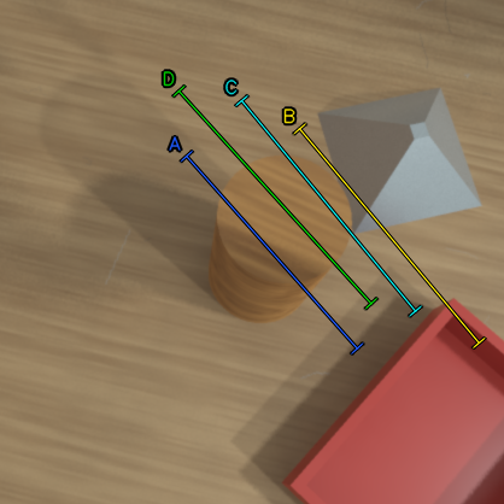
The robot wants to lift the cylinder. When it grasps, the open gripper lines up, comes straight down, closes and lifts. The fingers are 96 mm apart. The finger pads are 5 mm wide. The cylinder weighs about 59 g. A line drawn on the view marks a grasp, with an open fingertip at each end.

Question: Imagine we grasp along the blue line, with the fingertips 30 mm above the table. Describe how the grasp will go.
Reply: It's held firmly, and lifts cleanly.
